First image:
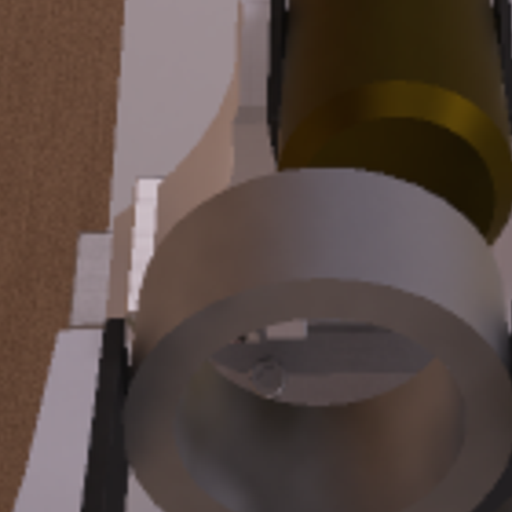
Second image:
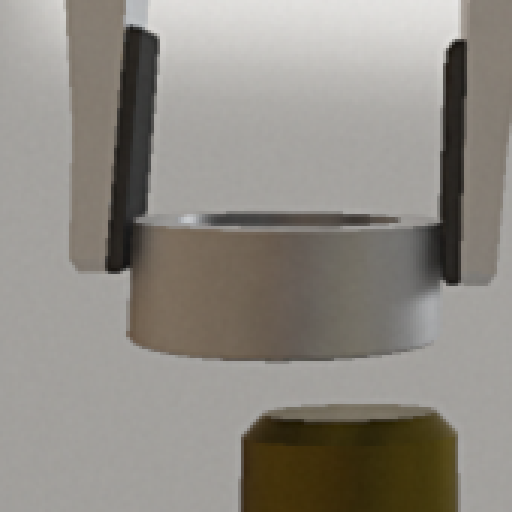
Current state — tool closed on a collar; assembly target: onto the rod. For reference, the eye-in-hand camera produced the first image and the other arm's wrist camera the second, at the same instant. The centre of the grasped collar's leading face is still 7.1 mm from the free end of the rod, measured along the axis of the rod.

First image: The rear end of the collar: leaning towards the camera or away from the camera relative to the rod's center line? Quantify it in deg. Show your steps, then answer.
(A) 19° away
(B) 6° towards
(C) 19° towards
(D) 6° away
If it were straight, the collar would be seen about 42° from end-on
It's seen about 48° from end-on
Its rear end leans 48 - 42 = 6° away from the camera, so its leading end points towards the camera
Answer: D
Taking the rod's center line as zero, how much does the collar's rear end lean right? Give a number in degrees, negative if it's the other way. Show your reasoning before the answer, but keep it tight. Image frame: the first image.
Leading end at [322, 307]
10 mm back along its center line: [321, 418]
If it were straight, that would be at [319, 406]
The difference has a component of 1.8 px right
At about 13.34 px/mm, that's 1.8 / 13.34 = 0.1 mm
Its rear end leans asin(0.1 / 10) = 1° that way, so its leading end points left
Answer: +1
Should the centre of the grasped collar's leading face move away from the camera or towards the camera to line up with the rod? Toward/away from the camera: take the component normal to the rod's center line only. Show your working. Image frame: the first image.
The first image: leading end at [322, 307], rod at [396, 202]
The second image: leading end at [285, 335], rod at [350, 411]
Let g be the gap along the axis, d the offset away from the first image's camera, and s the offset to the right in the first image
s ≈ -6.1 mm
In the first image it looks 7.5 mm out along the axis: 0.63 g + 0.78 d + 0.03 s = 7.5
In the second image it looks 6.8 mm out along the axis: 1.0 g - 0.09 d = 6.8
Solving: g = 7.2 mm, d = 4.1 mm
Answer: towards
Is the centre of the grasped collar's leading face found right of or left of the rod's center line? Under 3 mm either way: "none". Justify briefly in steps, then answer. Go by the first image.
Leading end at [322, 307], rod at [396, 202]
Gap along the axis ≈ 7.1 mm
Pushed straight on, it lands at [324, 244]
Its miss has a component of 72.4 px left
Scale that way ≈ 11.77 px/mm
Offset = 72.4 / 11.77 = 6.2 mm
Answer: left
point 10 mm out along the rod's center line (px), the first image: [399, 289]
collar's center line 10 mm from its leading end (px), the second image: [288, 227]
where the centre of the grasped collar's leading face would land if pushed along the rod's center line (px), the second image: [284, 416]
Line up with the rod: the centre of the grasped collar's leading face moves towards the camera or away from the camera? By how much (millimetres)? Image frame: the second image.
away, 3.9 mm
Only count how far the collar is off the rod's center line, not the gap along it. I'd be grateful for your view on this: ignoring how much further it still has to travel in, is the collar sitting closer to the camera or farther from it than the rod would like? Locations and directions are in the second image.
closer
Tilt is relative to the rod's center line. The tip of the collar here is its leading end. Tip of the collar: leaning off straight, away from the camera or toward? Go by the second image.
Away
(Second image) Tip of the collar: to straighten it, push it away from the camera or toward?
Toward
